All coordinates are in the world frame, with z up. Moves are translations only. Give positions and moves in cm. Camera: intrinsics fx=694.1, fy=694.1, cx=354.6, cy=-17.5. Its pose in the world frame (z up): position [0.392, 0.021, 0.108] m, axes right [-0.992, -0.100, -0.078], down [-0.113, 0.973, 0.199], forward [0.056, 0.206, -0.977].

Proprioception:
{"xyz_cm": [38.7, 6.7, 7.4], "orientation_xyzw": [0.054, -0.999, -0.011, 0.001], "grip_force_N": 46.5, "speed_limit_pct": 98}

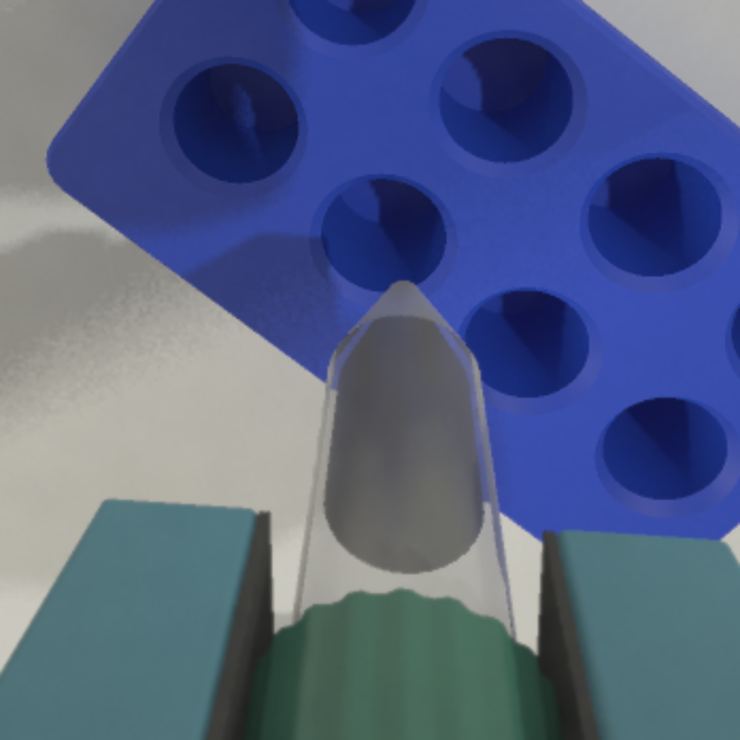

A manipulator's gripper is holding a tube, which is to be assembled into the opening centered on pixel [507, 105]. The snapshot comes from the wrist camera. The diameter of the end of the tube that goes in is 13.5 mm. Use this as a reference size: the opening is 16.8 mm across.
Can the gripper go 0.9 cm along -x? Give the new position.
[37.8, 6.7, 7.4]
